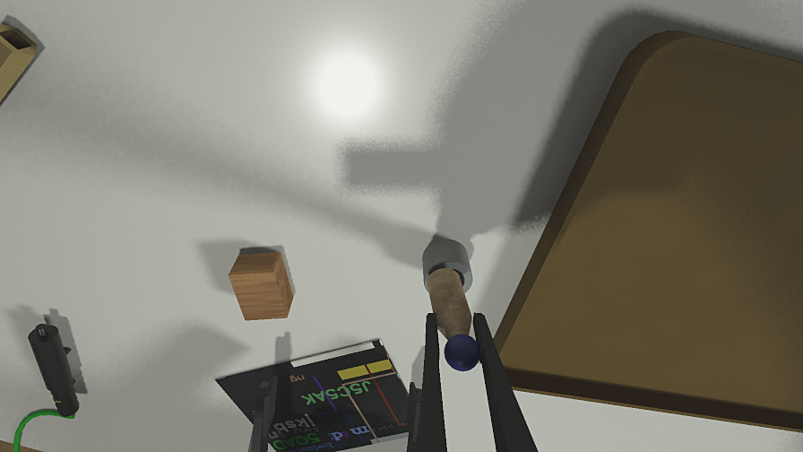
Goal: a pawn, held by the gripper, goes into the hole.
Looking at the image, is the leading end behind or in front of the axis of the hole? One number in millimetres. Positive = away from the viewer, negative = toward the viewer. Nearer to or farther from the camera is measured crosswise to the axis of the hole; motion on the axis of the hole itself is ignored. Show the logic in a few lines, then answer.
Leading end at [443, 280], hole at [448, 281]
Gap along the axis ≈ 4.3 mm
Pushed straight in, it lands at [442, 274]
Its miss has a component of 8.0 px toward the viewer
Scale that way ≈ 1.85 px/mm
Offset = 8.0 / 1.85 = 4.3 mm
Final answer: -4.3
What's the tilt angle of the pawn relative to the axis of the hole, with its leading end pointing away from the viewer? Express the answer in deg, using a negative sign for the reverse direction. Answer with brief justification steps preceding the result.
If it were straight, the pawn would be seen about 40° from end-on
It's seen about 41° from end-on
Its rear end leans 41 - 40 = 1° away from the viewer, so its leading end points toward the viewer
Final answer: -1
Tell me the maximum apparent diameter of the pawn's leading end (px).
31
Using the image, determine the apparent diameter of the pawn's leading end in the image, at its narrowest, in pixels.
23
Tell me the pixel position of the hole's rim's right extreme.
[464, 279]
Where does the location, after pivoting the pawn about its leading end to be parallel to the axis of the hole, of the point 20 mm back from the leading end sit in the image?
[447, 315]
